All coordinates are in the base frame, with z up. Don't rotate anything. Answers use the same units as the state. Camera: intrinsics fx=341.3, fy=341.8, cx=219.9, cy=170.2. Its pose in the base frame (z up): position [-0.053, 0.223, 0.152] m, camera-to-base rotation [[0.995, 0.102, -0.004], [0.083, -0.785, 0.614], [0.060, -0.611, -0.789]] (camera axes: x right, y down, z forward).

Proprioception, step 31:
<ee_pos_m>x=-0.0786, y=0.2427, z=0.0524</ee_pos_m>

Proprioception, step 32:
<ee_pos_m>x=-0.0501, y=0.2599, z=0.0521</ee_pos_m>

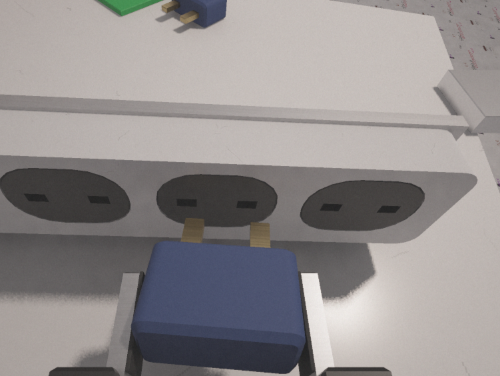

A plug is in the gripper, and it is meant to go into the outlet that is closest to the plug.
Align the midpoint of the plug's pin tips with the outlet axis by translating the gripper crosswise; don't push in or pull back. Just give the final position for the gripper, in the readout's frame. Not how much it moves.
x=-0.0535, y=0.2596, z=0.0492
